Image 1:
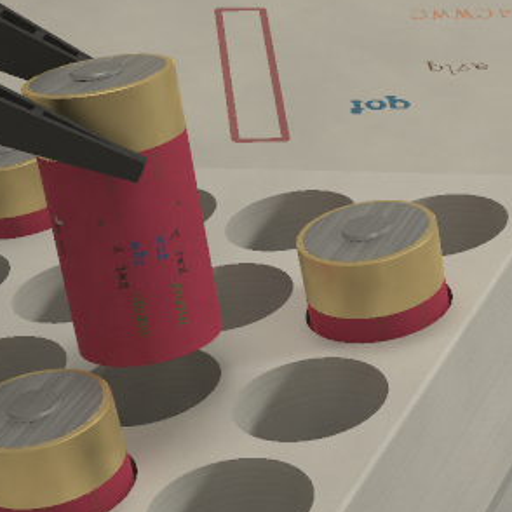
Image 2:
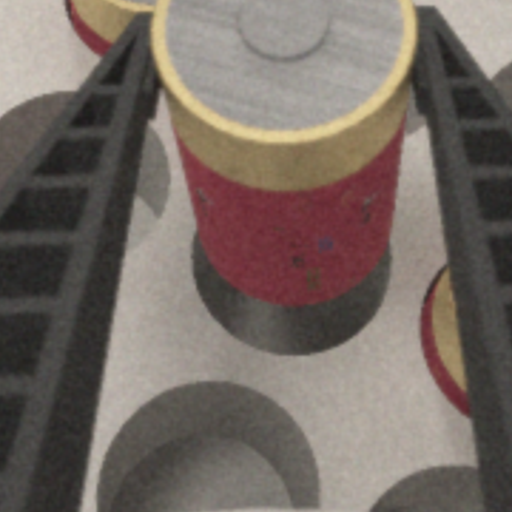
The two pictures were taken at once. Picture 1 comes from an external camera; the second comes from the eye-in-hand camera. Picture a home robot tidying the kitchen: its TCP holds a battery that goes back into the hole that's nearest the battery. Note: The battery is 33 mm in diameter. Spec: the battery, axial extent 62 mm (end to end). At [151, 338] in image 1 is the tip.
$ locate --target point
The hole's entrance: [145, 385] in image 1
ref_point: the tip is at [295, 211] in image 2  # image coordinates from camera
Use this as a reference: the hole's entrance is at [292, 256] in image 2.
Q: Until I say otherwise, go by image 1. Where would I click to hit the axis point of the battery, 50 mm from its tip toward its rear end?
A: [107, 124]
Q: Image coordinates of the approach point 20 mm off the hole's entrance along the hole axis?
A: [126, 309]
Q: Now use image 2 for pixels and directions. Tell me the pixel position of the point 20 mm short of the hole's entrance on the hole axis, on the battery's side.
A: [304, 213]
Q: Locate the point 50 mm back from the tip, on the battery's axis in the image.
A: [286, 66]
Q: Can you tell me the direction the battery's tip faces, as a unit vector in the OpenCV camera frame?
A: [-0.01, 0.50, 0.87]
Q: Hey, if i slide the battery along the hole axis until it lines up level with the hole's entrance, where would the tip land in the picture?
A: [288, 236]
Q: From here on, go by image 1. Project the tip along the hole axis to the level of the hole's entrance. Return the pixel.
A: [161, 382]
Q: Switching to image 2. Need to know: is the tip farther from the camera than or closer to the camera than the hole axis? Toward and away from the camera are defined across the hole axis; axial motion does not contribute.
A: farther
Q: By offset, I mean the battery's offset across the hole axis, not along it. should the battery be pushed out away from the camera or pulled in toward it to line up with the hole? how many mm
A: pulled in toward the camera, 3.4 mm
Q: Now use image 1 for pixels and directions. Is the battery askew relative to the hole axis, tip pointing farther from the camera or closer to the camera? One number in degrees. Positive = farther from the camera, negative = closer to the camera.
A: -7
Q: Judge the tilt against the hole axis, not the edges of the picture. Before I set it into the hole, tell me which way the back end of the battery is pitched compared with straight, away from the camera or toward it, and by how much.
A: Away from the camera by 7°
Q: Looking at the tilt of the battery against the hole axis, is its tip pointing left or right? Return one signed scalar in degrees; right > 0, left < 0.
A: -2
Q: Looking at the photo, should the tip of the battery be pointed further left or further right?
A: It should be pointed further right.
